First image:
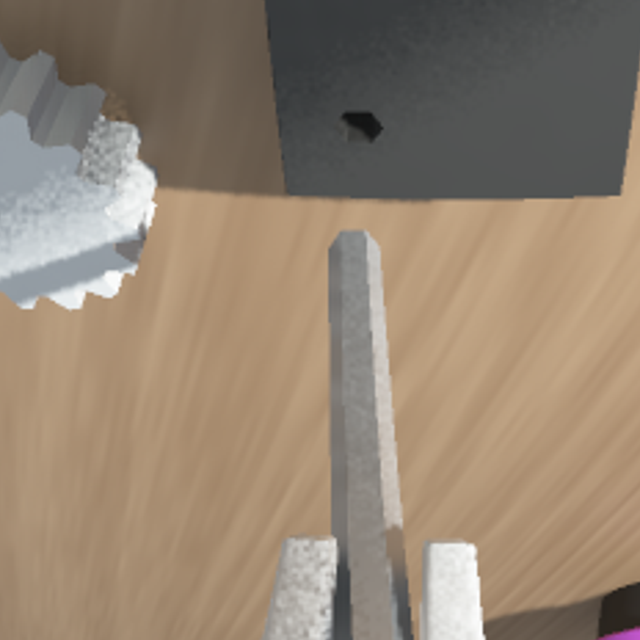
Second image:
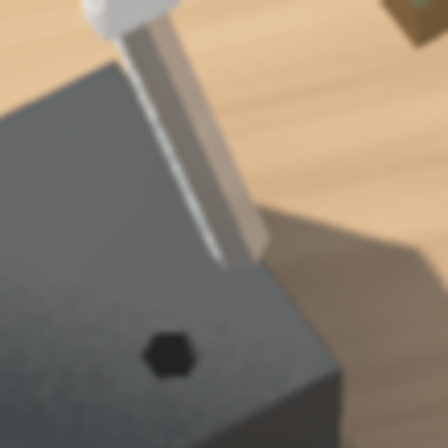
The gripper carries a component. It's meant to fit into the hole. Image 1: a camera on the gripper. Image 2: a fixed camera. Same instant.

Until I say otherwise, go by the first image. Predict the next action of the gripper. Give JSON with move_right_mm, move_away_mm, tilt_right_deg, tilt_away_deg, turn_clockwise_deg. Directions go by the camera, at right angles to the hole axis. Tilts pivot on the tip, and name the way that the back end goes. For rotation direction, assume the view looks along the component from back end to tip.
{"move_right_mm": -0.8, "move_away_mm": -6.9, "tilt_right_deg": -4, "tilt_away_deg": 14, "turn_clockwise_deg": 1}
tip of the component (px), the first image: x=354, y=245
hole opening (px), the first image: x=358, y=127
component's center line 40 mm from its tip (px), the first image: x=367, y=534
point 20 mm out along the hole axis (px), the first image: x=344, y=265
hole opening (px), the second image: x=171, y=355
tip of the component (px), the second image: x=240, y=245
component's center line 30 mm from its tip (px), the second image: x=154, y=56
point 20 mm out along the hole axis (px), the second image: x=172, y=224
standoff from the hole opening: 11.5 mm
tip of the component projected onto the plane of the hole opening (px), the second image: x=239, y=320
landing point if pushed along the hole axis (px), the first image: x=361, y=170
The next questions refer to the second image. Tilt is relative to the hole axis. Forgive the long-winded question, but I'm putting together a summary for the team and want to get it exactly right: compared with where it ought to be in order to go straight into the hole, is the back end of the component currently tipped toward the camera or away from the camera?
Toward
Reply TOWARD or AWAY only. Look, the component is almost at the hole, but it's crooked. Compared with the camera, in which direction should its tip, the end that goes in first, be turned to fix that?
TOWARD
